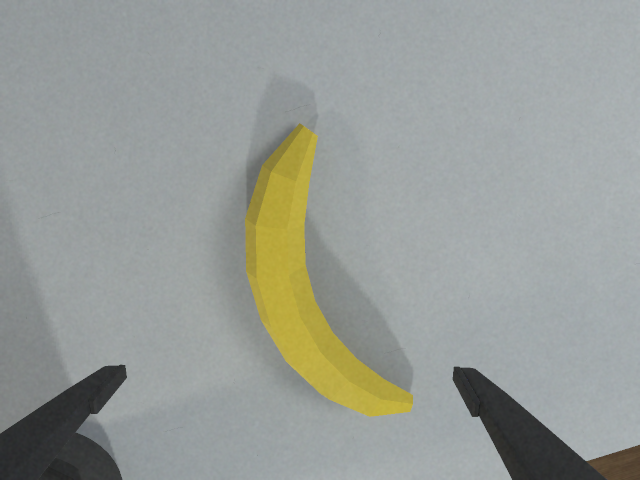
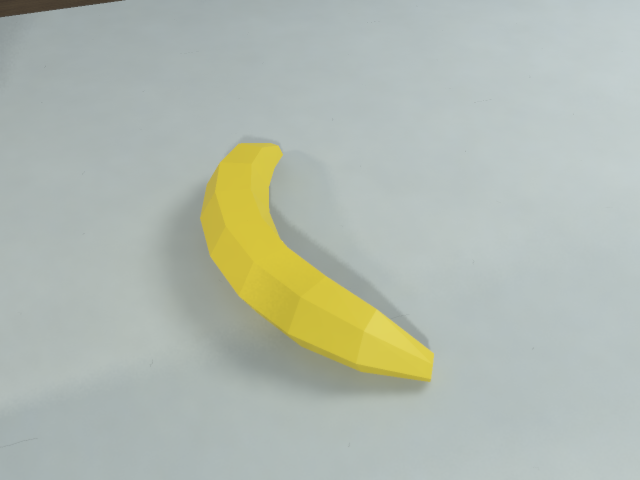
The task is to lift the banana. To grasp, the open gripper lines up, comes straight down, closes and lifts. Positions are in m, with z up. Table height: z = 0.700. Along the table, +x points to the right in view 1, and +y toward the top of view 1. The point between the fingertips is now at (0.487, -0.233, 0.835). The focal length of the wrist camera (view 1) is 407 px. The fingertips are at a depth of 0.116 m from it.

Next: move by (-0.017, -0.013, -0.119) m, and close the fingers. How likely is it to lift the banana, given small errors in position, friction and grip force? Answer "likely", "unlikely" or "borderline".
borderline

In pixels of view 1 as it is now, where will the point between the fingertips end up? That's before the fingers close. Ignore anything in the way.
(277, 275)
